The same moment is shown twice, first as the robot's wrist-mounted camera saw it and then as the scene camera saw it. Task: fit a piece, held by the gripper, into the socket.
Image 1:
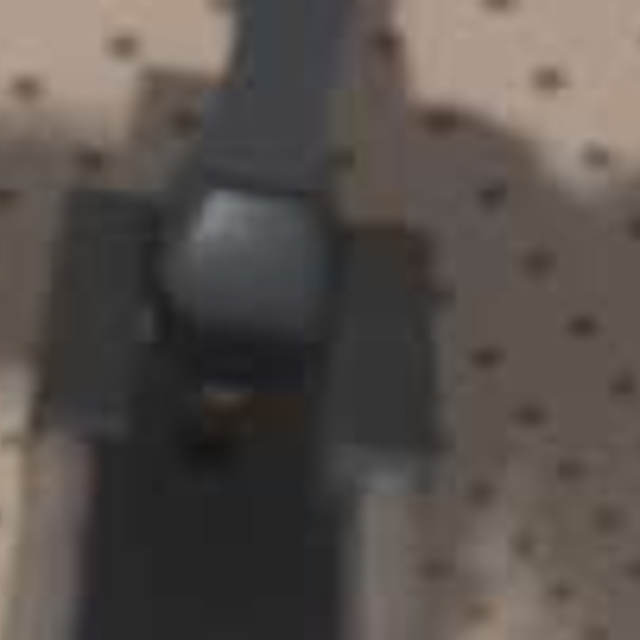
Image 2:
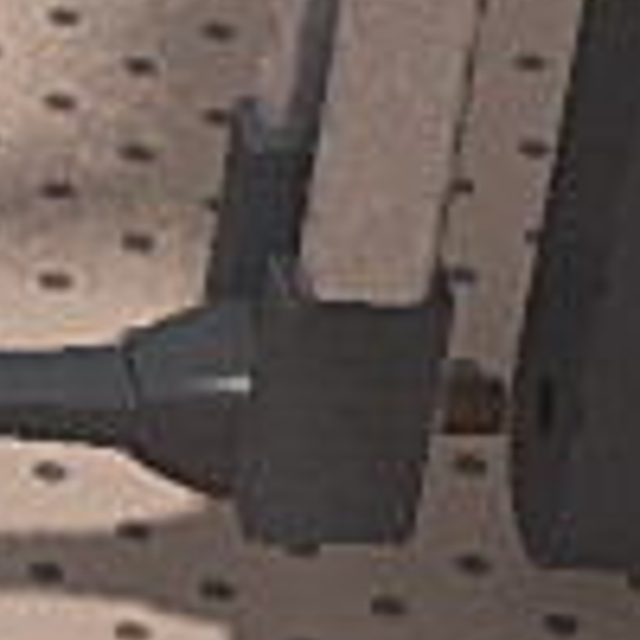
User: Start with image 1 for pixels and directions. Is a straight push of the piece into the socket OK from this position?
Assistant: Yes. It's lined up and straight, so guide it straight in.
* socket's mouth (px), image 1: (210, 442)
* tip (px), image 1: (215, 415)
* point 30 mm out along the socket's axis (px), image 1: (254, 203)
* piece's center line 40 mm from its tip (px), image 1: (279, 69)
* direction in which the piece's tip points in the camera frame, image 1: [-0.11, 0.67, 0.74]
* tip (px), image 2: (500, 406)
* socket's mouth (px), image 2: (546, 407)
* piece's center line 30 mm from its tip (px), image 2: (134, 397)
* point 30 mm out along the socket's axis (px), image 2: (180, 398)
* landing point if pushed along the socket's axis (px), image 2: (546, 407)
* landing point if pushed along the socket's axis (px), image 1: (210, 442)
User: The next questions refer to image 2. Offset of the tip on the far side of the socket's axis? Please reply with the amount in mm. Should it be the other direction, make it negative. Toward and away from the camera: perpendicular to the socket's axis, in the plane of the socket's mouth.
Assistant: 0.0
